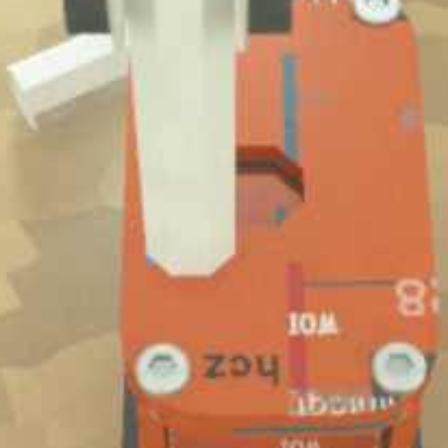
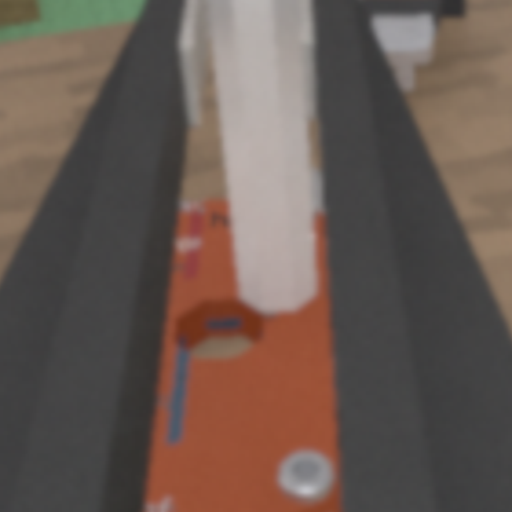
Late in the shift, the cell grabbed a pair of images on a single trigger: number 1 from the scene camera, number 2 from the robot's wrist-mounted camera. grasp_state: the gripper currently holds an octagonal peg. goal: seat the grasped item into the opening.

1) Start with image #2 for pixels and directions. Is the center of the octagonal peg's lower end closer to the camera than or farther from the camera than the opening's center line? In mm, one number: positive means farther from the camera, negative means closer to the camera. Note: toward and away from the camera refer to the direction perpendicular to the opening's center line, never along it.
7
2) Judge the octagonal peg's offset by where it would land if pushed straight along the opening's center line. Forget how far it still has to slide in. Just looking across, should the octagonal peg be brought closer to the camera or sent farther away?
closer
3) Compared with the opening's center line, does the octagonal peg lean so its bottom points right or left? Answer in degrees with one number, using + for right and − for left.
0.5
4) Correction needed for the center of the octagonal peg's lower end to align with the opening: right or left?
left
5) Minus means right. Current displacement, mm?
-9 mm
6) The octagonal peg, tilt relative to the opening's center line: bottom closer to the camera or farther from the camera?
farther
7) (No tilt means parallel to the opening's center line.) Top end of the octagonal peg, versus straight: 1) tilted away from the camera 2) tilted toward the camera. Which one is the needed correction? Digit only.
1
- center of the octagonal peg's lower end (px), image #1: (191, 238)
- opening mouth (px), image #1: (255, 186)
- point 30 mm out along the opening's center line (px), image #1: (258, 47)
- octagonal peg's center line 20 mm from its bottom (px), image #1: (187, 142)
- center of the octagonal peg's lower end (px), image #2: (278, 284)
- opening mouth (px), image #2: (219, 327)
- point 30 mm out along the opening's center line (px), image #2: (199, 146)
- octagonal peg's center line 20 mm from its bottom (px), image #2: (269, 177)
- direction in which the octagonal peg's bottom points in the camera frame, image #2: [0.03, 0.82, 0.58]
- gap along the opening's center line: 1 mm
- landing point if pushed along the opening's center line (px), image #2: (278, 287)
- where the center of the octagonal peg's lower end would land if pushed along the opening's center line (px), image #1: (191, 240)
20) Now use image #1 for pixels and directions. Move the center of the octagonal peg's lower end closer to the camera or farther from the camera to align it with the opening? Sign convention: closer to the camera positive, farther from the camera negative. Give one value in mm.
-8
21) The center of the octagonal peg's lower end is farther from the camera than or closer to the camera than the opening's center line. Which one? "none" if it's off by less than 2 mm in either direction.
closer
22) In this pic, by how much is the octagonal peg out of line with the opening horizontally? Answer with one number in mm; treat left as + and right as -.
+8 mm
